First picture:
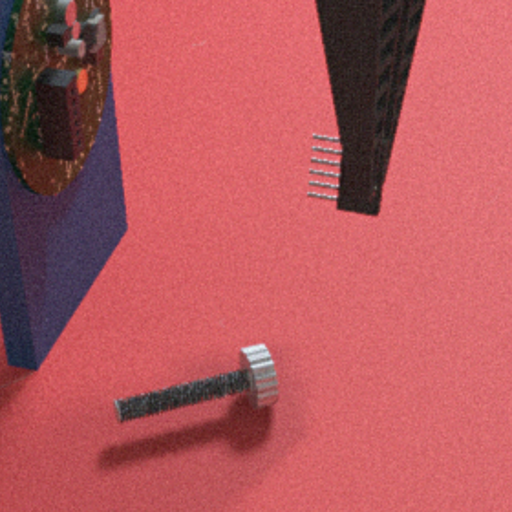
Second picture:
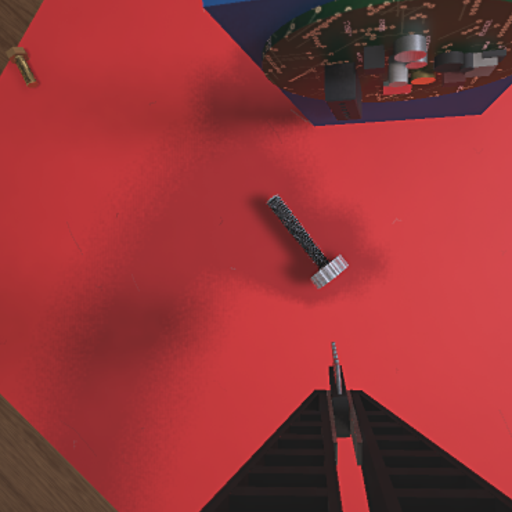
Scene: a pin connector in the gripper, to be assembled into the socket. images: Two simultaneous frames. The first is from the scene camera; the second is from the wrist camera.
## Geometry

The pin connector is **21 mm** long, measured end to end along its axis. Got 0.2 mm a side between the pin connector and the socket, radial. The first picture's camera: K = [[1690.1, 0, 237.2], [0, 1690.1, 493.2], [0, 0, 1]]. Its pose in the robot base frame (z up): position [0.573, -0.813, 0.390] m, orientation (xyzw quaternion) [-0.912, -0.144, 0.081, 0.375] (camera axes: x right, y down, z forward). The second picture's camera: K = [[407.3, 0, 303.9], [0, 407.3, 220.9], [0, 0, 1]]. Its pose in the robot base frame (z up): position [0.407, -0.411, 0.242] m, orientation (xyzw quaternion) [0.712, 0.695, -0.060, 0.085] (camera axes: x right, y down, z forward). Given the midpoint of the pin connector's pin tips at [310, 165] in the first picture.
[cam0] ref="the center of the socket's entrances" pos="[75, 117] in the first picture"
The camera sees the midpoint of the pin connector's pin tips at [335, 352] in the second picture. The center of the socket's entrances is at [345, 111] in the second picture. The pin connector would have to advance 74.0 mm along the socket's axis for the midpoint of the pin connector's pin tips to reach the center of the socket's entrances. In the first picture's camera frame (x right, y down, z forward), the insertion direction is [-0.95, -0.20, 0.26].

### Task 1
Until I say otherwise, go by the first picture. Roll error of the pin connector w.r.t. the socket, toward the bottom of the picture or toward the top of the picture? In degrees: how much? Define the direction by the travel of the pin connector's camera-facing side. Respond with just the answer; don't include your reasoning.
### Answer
Up, 11.3°

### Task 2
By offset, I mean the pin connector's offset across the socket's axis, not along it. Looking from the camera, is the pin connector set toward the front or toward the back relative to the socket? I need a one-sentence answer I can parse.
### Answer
It is set toward the front.

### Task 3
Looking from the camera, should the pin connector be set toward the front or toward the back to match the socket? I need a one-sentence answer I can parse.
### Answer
It should be set toward the back.
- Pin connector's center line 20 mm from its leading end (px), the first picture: [379, 177]
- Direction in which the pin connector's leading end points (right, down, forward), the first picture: [-0.96, -0.20, 0.20]
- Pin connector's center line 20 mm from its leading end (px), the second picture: [339, 414]
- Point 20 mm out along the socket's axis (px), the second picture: [346, 177]
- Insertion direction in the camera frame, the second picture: [-0.03, -1.00, -0.03]
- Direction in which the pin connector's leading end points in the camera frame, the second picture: [-0.08, -0.99, -0.06]
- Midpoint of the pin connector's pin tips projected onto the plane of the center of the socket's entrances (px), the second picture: [329, 112]
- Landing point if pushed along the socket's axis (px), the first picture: [69, 127]

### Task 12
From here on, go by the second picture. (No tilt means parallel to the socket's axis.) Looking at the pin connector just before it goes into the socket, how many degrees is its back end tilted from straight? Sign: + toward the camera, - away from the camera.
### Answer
-2.0°

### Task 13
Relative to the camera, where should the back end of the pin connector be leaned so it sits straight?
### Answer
Toward the camera
